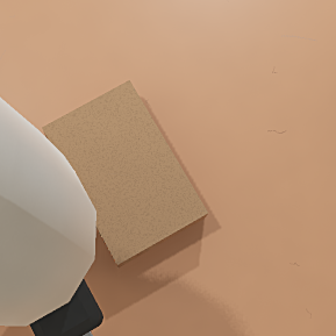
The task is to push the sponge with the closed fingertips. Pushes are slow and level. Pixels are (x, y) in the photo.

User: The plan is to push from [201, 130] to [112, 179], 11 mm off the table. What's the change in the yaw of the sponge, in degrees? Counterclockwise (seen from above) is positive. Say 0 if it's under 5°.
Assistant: 0
